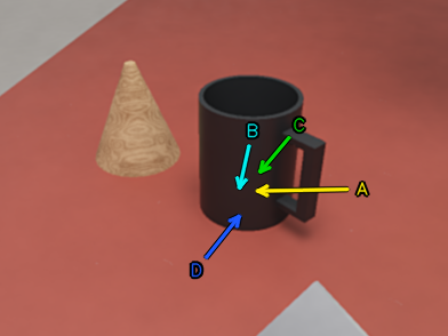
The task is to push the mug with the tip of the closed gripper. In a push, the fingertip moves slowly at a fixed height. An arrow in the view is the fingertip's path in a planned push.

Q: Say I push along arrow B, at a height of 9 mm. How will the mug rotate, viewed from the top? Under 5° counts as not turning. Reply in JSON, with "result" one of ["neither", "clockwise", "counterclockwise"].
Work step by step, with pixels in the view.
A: The push goes from [249, 145] to [239, 187].
In the view, it goes mostly down.
The center of mass is at [253, 162]. Projected to the push's height, it's at [251, 196].
The push's line passes left of the center of mass.
Pushing down, left of the center of mass, turns it counterclockwise.
Answer: {"result": "counterclockwise"}
